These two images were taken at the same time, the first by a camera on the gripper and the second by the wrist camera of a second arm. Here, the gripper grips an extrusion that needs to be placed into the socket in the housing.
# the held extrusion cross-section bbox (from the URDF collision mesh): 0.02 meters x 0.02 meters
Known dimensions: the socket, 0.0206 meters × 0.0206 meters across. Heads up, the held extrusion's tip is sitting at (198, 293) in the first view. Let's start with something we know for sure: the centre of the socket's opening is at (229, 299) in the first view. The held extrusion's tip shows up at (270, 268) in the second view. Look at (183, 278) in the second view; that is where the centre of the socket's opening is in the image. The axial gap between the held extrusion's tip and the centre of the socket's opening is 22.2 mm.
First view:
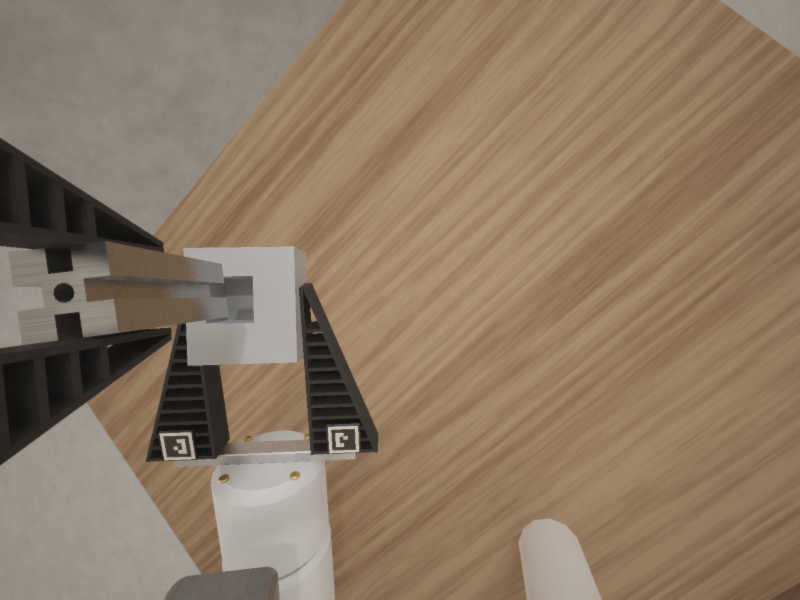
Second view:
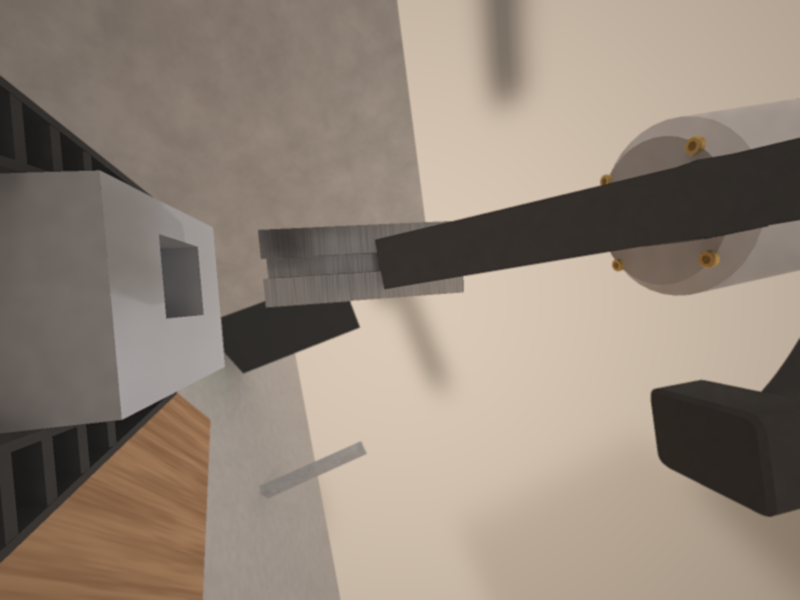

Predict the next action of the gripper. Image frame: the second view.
Turn the extrusion 6.0 degrees clockwise, as seen from its tail end. Shift the extrusion 1 mm down in the image and 3 mm toward the camera. Then guide it straight in.
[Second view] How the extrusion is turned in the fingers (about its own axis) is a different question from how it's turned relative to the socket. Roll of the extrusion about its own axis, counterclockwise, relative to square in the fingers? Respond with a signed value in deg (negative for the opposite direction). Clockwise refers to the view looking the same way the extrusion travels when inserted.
+3.2
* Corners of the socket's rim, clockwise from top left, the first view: (204, 276), (252, 275), (254, 322), (206, 323)
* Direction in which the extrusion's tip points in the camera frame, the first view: [-0.05, -0.02, 1.00]
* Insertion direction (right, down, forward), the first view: [-0.05, -0.02, 1.00]
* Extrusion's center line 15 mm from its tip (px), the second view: (324, 265)
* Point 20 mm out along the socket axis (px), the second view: (260, 273)
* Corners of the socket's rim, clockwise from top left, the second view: (158, 233), (197, 246), (203, 315), (166, 318)
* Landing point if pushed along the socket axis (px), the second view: (188, 273)
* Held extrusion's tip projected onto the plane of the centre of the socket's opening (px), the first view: (225, 293)
